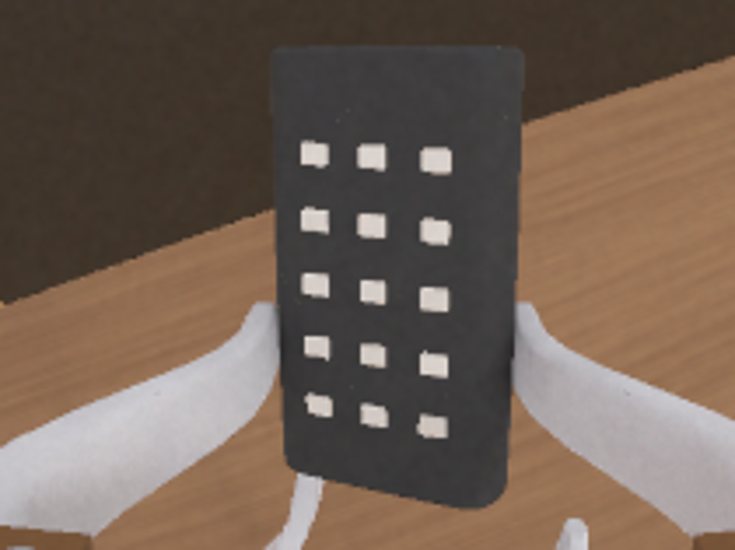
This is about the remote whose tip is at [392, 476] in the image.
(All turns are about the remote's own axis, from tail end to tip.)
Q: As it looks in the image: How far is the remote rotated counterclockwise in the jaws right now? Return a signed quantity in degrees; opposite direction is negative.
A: -24

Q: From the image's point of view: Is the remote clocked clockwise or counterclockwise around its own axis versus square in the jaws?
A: clockwise

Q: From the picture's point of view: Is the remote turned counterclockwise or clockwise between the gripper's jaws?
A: clockwise

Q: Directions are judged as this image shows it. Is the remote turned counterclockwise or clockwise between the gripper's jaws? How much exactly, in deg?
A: clockwise, 24 deg
